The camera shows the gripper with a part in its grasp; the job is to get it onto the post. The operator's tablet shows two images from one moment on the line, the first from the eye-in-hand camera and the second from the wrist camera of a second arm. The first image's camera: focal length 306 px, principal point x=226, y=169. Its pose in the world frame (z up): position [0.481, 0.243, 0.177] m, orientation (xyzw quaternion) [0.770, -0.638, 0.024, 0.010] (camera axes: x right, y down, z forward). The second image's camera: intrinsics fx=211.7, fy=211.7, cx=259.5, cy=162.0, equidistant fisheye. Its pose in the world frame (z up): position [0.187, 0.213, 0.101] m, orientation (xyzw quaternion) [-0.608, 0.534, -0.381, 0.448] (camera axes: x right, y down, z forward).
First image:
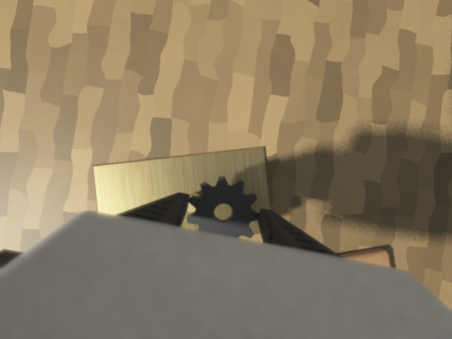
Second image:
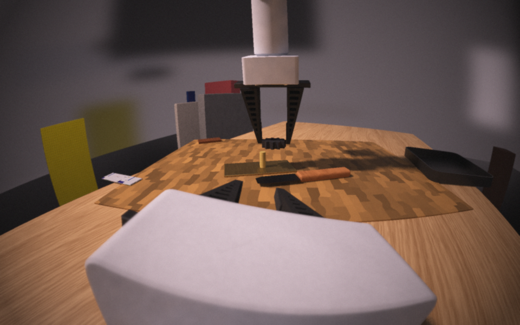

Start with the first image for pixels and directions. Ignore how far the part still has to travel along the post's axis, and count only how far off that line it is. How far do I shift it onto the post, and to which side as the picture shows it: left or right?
15.2 mm to the left
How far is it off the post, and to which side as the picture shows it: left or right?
15.2 mm to the right
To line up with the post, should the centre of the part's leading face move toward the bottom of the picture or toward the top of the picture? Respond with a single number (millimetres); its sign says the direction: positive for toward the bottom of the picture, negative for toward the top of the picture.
-2.5
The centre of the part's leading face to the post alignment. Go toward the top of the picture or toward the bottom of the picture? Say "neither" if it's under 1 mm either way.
up
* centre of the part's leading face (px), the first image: x=222, y=210
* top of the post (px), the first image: x=191, y=204
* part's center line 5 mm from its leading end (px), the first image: x=223, y=212
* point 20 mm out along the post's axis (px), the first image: x=188, y=208
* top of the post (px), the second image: x=262, y=151
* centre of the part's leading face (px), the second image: x=273, y=146
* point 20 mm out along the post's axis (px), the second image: x=262, y=137
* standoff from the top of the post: 7.4 mm
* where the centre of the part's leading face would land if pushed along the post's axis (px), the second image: x=273, y=152
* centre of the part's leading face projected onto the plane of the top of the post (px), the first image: x=222, y=208
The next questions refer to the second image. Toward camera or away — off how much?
1.3 mm toward the camera.
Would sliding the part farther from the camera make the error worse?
No
